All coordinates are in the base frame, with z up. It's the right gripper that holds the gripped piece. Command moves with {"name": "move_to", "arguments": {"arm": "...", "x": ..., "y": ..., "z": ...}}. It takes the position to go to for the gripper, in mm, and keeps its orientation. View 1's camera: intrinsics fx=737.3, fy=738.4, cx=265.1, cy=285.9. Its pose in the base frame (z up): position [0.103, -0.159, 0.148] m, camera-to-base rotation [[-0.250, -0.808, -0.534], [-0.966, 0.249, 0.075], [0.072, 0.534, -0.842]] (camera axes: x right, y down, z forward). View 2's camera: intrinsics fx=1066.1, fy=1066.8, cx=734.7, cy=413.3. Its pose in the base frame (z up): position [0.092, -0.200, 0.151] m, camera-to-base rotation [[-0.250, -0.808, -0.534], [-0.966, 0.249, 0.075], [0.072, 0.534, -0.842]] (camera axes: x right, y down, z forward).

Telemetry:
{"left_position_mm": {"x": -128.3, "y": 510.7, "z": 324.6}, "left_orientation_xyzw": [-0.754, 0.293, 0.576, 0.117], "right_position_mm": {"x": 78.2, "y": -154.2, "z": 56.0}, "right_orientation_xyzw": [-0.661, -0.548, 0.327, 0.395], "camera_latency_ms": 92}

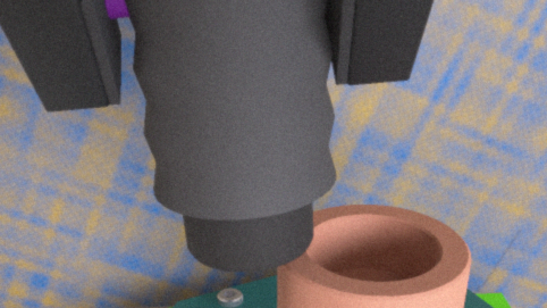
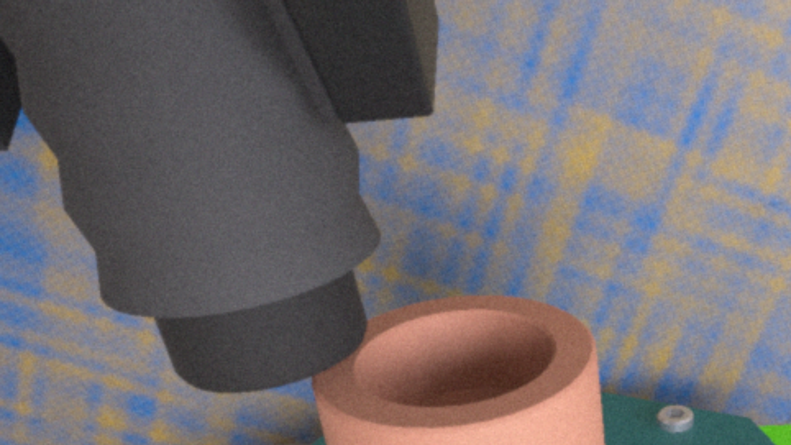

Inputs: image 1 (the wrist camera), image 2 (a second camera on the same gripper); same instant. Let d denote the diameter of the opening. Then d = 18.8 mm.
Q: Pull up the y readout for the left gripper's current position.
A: 510.7 mm
